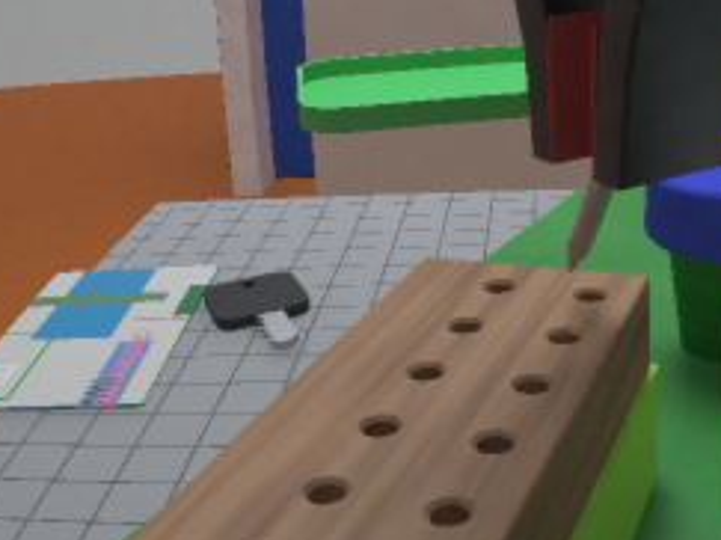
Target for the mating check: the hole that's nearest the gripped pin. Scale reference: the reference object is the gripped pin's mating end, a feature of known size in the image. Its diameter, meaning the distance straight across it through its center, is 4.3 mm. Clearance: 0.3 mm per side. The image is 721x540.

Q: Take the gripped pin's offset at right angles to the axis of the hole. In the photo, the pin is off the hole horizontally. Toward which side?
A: The left side
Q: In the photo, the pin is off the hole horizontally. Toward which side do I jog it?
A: The right side
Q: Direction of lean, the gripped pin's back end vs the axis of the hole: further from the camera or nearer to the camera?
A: Nearer
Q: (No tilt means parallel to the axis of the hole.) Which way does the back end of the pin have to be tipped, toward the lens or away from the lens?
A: Away from the lens
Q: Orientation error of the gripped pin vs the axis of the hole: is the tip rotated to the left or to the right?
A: Left
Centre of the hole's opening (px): (590,294)
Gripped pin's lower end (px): (569,272)
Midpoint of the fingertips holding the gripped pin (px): (632,159)
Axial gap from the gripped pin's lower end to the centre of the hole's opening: 4.6 mm
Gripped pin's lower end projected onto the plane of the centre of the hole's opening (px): (569,297)
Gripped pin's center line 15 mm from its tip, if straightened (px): (567,187)
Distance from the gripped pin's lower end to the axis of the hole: 3.7 mm
